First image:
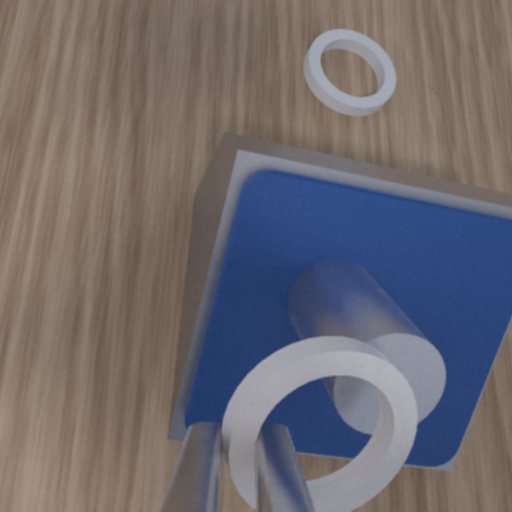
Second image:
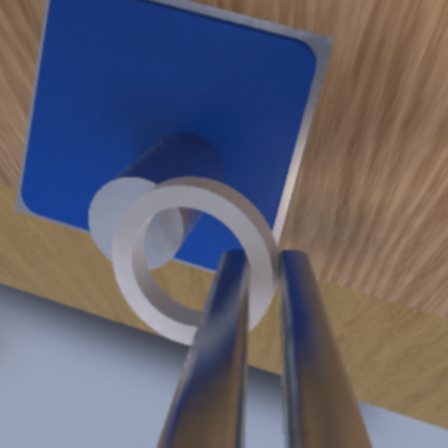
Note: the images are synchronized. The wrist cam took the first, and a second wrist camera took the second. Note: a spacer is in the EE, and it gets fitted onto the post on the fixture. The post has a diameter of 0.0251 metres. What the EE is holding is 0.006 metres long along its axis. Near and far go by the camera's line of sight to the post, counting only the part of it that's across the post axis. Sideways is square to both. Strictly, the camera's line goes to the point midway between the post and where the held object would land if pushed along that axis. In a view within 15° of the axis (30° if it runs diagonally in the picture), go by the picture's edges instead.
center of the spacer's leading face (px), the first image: [314, 421]
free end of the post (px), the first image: [390, 385]
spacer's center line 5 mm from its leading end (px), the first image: [324, 437]
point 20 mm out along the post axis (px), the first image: [429, 443]
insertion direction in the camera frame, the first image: [-0.15, -0.33, 0.93]
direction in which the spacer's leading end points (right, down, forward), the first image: [-0.25, -0.33, 0.91]
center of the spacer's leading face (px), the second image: [199, 255]
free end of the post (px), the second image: [135, 224]
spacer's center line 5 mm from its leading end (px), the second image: [191, 265]
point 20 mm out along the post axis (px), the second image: [100, 262]
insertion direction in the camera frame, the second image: [0.17, -0.19, 0.97]
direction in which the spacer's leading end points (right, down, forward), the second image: [0.28, -0.18, 0.94]
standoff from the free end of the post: 0.011 m
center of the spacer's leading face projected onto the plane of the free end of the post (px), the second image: [212, 233]
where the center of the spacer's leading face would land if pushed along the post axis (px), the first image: [299, 389]

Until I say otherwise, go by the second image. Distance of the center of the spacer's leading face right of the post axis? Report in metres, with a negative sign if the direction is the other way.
0.017

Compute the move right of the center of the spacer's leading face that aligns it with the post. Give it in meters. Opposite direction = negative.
-0.017

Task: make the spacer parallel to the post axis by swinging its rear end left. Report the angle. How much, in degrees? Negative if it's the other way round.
-5

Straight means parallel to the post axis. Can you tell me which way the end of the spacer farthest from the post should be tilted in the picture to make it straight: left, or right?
Right

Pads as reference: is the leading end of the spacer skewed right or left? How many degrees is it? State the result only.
right, 15°
